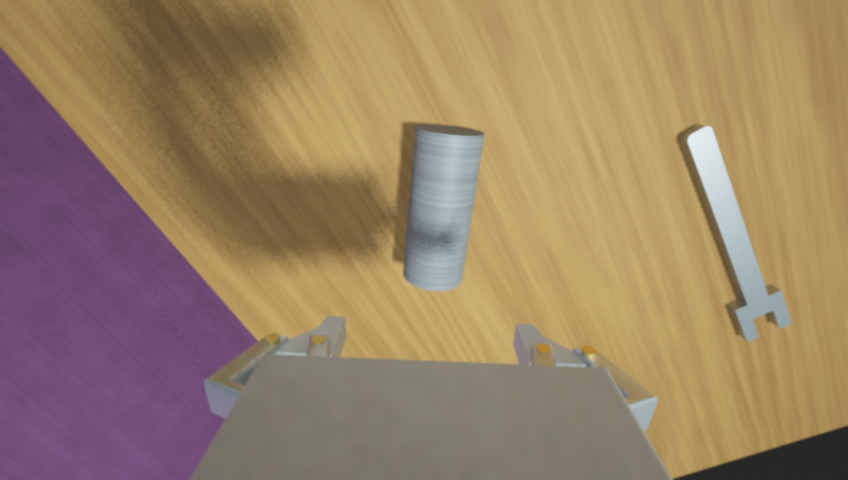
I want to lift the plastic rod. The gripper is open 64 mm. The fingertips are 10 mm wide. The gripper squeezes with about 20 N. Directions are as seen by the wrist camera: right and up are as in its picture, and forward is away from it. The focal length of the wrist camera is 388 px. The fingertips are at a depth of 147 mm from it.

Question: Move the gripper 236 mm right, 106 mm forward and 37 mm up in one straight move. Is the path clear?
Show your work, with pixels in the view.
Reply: Path of the gripper's tip: (430, 331) to (788, 236)
Height above the table: 141 mm to 25 mm
Nothing is in the way.
Answer: Yes

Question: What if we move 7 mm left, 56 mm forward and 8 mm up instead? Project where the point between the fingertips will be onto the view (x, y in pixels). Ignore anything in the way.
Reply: (415, 291)

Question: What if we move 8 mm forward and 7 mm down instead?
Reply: (429, 342)

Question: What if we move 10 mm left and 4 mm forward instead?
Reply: (404, 328)

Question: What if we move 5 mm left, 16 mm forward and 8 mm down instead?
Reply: (418, 340)
